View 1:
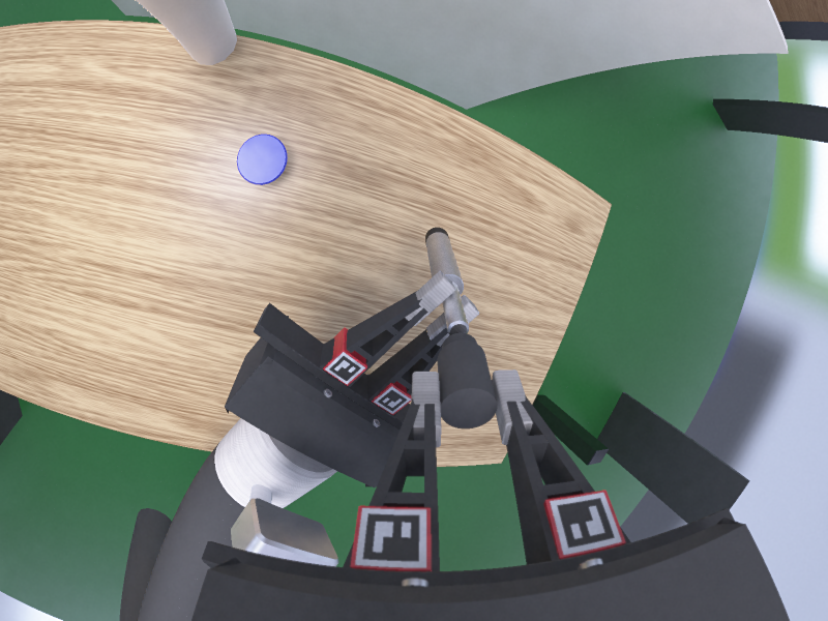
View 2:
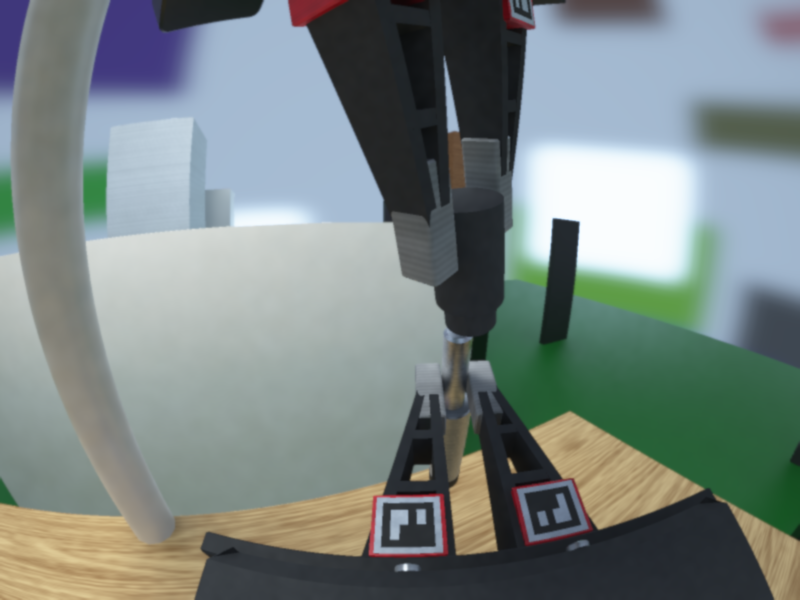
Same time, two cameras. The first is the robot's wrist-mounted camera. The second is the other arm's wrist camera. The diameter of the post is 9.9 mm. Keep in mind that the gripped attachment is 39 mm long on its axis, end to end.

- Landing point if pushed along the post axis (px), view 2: (469, 336)
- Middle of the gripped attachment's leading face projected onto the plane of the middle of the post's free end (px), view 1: (457, 338)
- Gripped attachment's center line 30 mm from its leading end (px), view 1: (466, 393)
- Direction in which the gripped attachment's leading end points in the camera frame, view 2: [0.14, 0.82, 0.56]
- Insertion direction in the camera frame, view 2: [0.03, 0.82, 0.57]
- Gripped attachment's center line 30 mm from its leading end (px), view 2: (466, 230)

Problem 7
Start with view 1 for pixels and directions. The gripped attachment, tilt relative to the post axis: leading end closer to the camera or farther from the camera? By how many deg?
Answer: Farther, 6°

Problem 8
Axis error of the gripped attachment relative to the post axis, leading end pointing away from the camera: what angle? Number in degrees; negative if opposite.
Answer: 6
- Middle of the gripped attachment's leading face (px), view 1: (459, 347)
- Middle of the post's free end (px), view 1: (458, 330)
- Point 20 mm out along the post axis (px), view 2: (462, 279)

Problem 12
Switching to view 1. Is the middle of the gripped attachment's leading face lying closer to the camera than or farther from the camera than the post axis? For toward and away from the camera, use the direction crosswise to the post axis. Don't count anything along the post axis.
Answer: Farther

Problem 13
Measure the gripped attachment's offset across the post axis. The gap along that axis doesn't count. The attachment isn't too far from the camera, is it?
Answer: Yes, it is.
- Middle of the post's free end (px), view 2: (458, 330)
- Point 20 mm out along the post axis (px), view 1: (465, 360)
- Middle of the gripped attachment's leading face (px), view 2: (470, 320)
